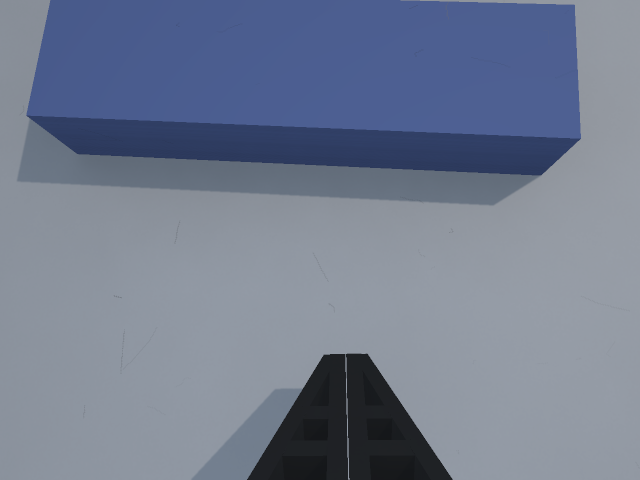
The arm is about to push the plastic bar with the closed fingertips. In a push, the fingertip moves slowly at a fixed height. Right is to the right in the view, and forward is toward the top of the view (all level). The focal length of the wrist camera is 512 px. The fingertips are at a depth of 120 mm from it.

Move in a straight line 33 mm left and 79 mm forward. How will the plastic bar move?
It slides, and turns clockwise by about 20° (seen from above).
